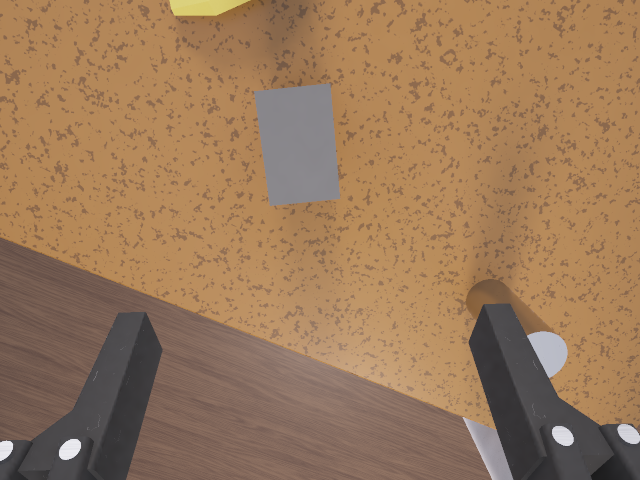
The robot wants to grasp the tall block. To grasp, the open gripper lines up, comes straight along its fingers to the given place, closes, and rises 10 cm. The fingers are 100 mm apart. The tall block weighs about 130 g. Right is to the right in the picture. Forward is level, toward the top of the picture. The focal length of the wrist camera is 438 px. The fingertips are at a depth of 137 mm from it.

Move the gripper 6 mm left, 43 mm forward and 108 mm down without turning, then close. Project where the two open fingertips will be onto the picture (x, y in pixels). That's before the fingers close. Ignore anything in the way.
(204, 152) and (398, 148)

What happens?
It's held firmly, and lifts cleanly.

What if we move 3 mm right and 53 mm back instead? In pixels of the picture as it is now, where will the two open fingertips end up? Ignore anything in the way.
(182, 468) and (468, 460)

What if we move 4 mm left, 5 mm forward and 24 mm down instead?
(163, 284) and (440, 278)

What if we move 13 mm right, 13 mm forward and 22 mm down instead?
(208, 265) and (492, 259)

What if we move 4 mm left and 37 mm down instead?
(177, 283) and (431, 278)

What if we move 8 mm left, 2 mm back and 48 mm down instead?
(175, 277) and (414, 272)

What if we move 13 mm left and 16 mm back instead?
(118, 375) and (429, 367)

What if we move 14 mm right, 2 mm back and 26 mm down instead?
(216, 302) and (485, 295)
